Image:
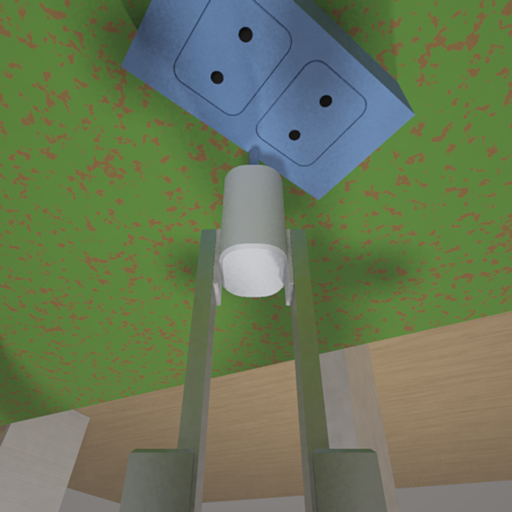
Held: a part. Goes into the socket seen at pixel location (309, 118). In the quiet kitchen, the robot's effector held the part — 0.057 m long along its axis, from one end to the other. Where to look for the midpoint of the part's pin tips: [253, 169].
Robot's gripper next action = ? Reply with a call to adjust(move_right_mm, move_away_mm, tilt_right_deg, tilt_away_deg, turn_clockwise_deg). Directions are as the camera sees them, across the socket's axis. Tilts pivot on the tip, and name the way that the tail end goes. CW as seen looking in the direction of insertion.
adjust(24.4, -19.5, -2, -6, 36)
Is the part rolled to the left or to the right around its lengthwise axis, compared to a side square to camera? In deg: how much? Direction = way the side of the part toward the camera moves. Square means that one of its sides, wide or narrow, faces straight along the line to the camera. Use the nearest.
0 deg
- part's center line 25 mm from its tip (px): [253, 209]
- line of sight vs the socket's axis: 27 deg
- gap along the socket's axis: 7.0 mm
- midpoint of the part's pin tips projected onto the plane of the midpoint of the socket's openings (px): [253, 160]
